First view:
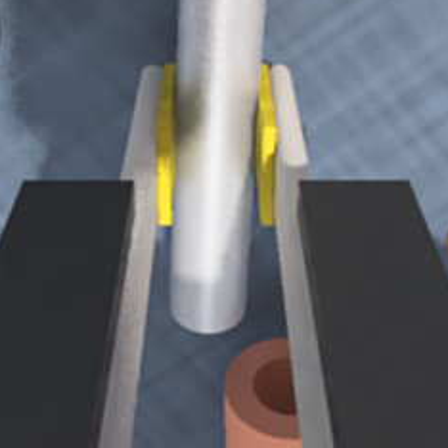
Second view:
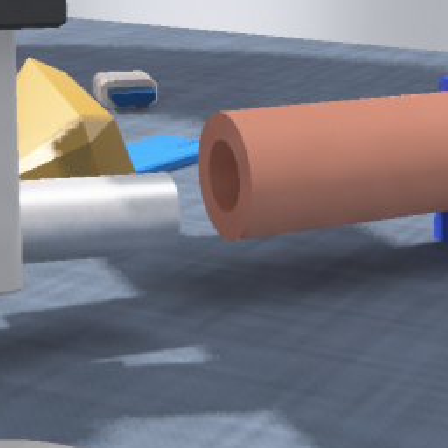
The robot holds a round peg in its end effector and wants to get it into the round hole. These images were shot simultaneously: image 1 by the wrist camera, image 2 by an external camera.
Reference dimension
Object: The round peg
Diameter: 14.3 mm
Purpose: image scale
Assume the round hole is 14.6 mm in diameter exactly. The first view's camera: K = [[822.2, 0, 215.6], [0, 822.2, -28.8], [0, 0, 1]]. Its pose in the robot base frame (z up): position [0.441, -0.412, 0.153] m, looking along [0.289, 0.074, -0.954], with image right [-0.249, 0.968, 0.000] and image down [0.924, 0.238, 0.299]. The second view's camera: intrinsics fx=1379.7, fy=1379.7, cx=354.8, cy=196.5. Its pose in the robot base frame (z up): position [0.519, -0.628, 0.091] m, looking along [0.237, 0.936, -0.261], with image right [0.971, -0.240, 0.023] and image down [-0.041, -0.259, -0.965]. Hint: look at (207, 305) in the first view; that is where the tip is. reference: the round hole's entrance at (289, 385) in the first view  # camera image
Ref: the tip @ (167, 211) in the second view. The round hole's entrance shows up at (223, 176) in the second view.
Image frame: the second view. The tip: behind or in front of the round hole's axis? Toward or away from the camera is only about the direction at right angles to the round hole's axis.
In front
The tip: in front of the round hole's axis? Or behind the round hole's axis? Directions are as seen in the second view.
In front
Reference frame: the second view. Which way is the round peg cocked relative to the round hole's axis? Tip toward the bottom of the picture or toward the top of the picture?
Down
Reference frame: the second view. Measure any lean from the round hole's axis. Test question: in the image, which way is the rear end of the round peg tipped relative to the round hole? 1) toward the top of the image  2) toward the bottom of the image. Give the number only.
1
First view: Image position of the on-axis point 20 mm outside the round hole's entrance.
(290, 299)
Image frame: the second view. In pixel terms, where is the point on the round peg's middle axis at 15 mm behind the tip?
(85, 217)
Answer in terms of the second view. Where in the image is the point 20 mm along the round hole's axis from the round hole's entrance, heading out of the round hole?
(127, 187)
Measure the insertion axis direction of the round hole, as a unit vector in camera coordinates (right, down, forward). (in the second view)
[0.87, -0.11, 0.48]
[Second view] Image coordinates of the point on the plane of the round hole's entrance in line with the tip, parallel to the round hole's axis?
(258, 200)
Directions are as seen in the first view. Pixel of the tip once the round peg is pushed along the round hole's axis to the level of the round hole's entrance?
(209, 382)
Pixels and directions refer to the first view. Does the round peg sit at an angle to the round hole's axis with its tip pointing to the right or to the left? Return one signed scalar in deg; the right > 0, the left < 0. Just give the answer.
-4
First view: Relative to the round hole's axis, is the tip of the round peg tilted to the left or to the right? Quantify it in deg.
4 deg left
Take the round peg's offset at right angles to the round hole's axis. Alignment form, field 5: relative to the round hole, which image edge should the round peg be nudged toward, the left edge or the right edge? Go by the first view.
Right edge
